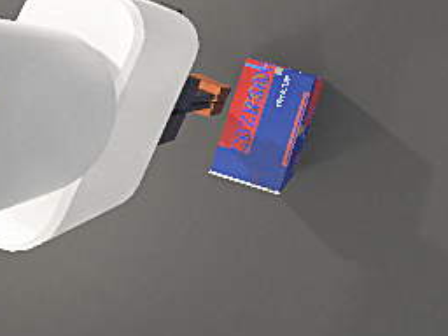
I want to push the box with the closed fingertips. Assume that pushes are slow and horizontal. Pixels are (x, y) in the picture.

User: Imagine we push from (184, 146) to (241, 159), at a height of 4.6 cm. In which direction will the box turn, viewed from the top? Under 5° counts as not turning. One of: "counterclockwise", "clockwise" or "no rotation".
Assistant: counterclockwise
